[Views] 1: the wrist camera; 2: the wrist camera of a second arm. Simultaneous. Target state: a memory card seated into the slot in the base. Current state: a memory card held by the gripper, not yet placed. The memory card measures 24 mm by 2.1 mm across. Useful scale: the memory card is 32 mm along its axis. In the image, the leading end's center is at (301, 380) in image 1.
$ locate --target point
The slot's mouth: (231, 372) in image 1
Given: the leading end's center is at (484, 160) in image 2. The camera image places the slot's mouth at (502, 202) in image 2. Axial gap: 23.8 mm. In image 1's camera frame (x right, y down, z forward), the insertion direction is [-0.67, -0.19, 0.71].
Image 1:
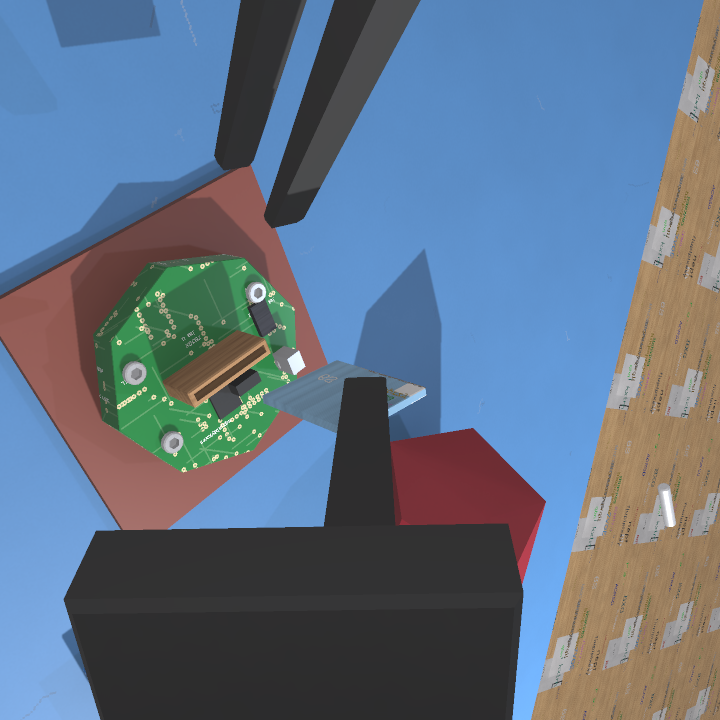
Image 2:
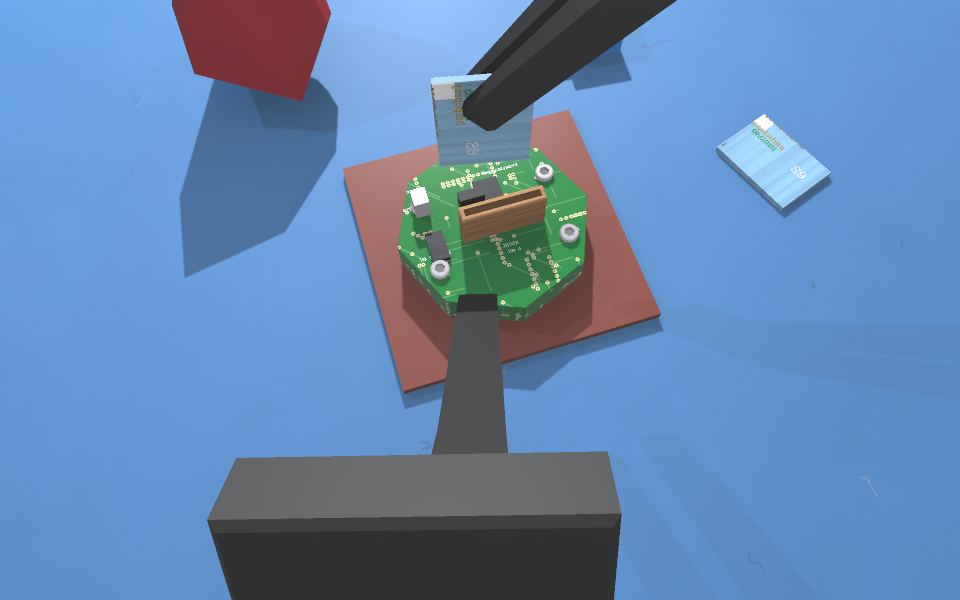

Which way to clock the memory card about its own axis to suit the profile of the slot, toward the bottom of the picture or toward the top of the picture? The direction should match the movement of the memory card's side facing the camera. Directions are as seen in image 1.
down

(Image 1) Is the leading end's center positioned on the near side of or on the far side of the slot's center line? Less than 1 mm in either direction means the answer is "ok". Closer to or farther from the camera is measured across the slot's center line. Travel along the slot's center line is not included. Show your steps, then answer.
Image 1: leading end at (301, 380), slot at (231, 372)
Image 2: leading end at (484, 160), slot at (502, 202)
Let g be the gap along the axis, d the offset away from image 1's camera, and s the offset downward in image 1
s ≈ -4.2 mm
In image 1 it looks 16.8 mm out along the axis: 0.58 g + 0.82 d + 0.01 s = 16.8
In image 2 it looks -5.4 mm across the axis (right is positive): -0.86 d + 0.52 s = -5.4
Solving: g = 23.8 mm, d = 3.7 mm
Answer: far side
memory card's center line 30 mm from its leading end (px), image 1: (383, 409)
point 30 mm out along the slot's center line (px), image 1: (299, 398)
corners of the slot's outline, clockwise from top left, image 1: (193, 394), (263, 344), (266, 351), (197, 401)
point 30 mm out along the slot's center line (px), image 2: (504, 141)
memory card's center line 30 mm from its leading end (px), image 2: (483, 83)
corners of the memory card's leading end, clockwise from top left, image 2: (439, 160), (528, 153), (528, 159), (439, 166)
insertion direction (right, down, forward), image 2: [0.01, 0.40, 0.92]
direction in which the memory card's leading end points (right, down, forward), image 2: [0.01, 0.40, 0.92]
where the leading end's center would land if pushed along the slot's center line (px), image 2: (484, 206)
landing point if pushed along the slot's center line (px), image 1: (247, 361)
